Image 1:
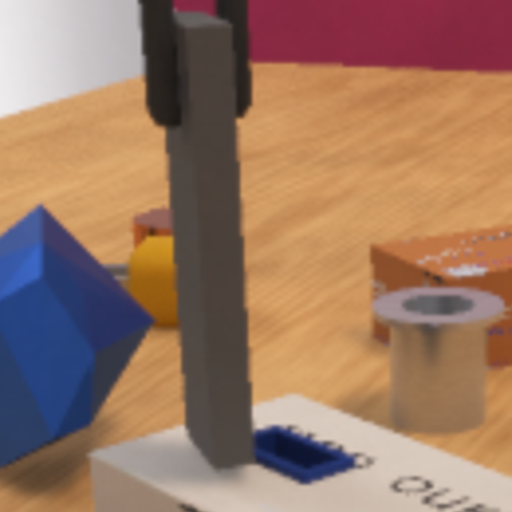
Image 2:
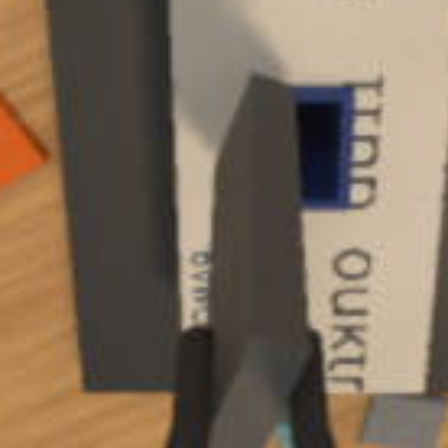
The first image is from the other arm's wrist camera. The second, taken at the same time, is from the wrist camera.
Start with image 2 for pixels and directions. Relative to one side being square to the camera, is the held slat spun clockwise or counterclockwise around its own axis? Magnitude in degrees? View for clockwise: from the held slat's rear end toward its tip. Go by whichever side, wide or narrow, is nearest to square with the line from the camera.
20 degrees clockwise
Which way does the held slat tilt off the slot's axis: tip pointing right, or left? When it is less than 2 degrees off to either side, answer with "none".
none
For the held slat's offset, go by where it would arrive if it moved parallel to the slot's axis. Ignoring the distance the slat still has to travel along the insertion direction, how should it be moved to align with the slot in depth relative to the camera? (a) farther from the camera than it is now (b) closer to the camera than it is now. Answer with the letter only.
a
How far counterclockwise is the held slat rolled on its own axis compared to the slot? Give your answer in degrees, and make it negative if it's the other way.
-20
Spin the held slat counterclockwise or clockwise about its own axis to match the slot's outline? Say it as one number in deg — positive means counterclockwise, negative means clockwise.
20
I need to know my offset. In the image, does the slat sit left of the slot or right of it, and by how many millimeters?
Left of it, 10 mm
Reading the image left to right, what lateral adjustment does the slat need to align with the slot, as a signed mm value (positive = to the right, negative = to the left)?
+10 mm
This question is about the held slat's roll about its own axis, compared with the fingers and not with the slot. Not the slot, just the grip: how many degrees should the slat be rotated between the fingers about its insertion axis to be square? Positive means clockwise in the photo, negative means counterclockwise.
-20°
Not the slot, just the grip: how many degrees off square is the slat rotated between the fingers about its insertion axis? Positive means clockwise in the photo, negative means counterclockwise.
20°
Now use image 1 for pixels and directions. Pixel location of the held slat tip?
(220, 449)
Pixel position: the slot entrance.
(290, 449)
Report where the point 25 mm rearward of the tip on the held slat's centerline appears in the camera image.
(210, 303)
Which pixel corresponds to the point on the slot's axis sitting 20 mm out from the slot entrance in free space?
(285, 334)
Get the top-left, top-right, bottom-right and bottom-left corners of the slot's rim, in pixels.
(240, 440), (274, 430), (341, 458), (306, 469)
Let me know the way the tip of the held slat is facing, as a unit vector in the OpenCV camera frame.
[0.01, 0.92, 0.40]
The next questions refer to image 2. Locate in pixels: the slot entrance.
(317, 152)
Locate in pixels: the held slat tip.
(253, 125)
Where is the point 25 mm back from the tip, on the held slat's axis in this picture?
(253, 206)
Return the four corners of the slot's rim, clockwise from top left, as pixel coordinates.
(295, 102), (342, 102), (337, 200), (293, 200)
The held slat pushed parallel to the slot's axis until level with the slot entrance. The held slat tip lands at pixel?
(253, 122)
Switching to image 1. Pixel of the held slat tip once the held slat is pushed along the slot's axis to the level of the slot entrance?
(220, 456)
